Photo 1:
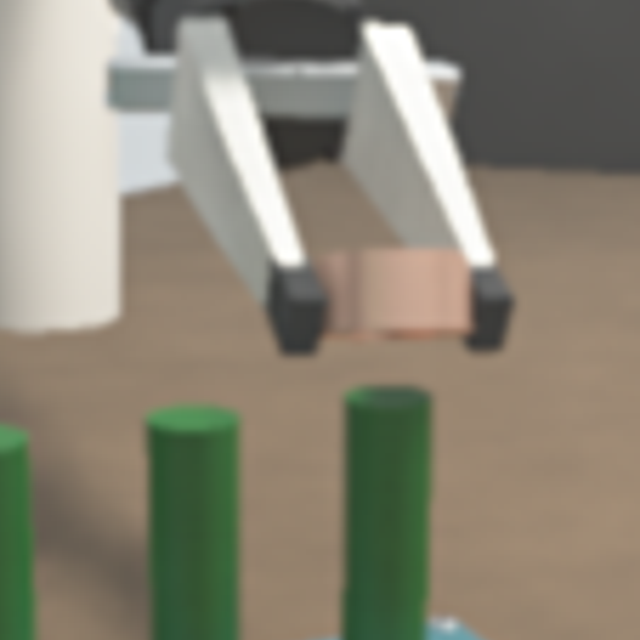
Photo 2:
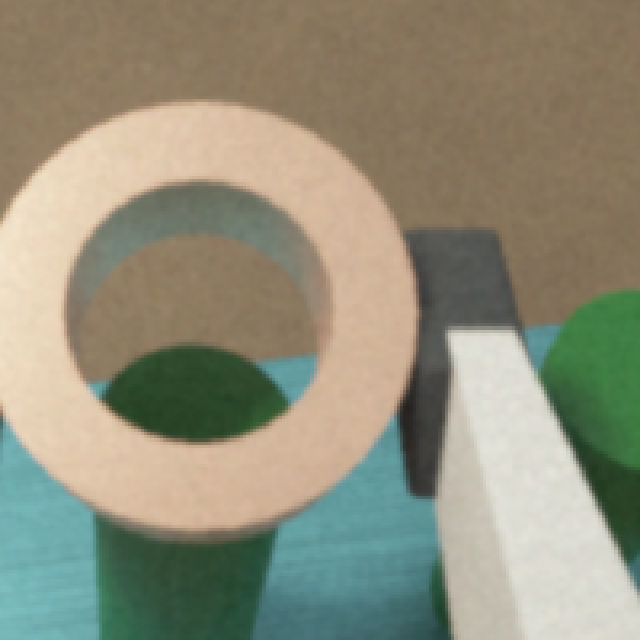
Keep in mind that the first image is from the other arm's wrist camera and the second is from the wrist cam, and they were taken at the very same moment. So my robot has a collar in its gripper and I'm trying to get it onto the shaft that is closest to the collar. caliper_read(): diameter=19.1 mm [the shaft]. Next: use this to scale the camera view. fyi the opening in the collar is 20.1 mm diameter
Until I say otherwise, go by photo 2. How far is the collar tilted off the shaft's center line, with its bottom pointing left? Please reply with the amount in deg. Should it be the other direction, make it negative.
-1

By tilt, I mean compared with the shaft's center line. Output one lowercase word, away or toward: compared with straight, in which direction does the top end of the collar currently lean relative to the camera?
toward

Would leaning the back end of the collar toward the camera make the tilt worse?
Yes

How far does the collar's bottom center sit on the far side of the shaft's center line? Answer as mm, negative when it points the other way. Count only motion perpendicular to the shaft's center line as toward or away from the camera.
2.3
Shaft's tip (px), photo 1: (388,395)
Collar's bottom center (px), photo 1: (393,335)
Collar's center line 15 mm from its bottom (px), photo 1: (391,263)
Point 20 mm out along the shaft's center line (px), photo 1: (389,301)
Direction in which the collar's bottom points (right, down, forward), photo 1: [0.02, 0.99, -0.14]
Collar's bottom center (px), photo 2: (198,349)
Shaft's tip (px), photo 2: (194,437)
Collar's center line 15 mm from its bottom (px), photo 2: (198,312)
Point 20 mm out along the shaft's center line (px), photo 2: (204,337)
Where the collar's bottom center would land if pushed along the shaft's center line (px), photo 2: (192,414)
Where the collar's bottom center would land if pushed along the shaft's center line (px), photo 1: (392,397)
